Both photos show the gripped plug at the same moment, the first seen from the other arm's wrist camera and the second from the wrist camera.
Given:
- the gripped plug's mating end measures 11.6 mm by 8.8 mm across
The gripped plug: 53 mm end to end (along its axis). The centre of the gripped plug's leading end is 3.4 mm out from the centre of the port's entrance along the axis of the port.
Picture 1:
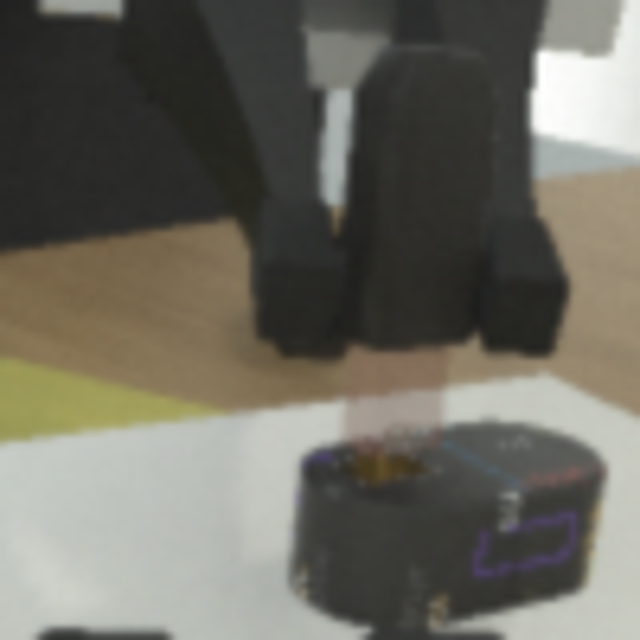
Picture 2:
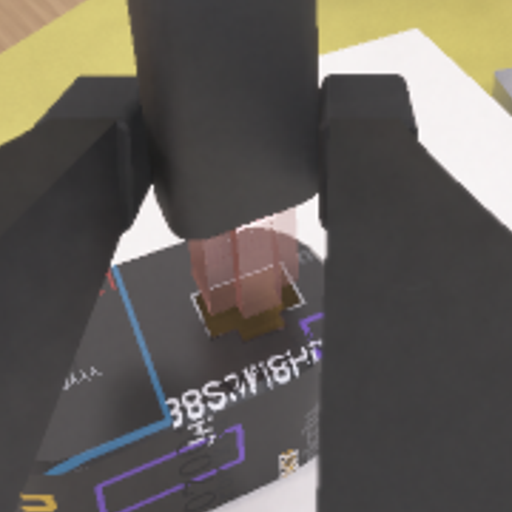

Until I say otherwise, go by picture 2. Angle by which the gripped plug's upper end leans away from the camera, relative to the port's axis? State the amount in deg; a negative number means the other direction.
-2
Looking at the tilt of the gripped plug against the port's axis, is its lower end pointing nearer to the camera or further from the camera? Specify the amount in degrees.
2° further
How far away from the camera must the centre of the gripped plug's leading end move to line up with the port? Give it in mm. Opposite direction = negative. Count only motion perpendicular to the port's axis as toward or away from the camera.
-0.1
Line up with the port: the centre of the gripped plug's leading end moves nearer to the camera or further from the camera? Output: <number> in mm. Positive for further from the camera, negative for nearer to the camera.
-0.1
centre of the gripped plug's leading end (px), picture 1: [390, 445]
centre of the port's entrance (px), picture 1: [387, 469]
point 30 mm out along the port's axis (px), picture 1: [412, 253]
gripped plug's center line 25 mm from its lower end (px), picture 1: [410, 263]
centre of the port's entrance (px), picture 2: [247, 299]
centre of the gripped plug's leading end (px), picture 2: [245, 279]
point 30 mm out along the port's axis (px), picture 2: [233, 107]
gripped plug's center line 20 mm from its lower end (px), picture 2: [235, 157]
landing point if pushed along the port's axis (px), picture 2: [247, 298]
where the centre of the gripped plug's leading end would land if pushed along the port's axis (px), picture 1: [387, 469]
